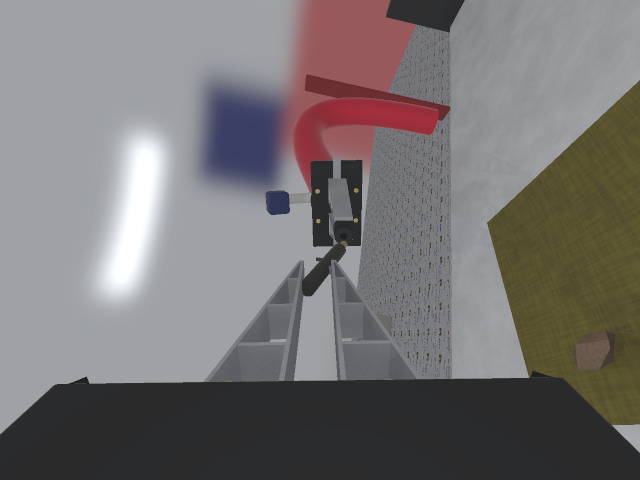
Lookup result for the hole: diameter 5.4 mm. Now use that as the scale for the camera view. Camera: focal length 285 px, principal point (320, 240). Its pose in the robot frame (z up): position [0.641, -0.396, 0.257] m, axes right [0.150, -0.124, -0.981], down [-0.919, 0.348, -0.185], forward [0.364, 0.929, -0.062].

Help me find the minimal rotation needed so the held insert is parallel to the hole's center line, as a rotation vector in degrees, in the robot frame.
[16, -14, 6]
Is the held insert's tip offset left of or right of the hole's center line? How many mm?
left, 0.9 mm
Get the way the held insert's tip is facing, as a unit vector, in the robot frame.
[0.69, 0.63, -0.36]
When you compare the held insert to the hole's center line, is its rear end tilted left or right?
left
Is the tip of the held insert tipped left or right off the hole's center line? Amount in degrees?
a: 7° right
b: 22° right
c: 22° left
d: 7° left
b
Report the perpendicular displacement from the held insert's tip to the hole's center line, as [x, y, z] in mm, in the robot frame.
[2.0, -1.8, 0.2]
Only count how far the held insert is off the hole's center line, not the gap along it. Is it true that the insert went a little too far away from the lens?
Yes
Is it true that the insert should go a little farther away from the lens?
No
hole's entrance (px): (343, 236)
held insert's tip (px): (344, 244)
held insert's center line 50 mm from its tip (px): (316, 276)
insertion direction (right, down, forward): [0.01, -0.35, 0.94]
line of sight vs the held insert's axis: 28°
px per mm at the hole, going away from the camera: 1.3
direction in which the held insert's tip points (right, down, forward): [0.38, -0.35, 0.86]
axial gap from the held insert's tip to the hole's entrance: 8.7 mm
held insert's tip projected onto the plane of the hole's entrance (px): (343, 239)
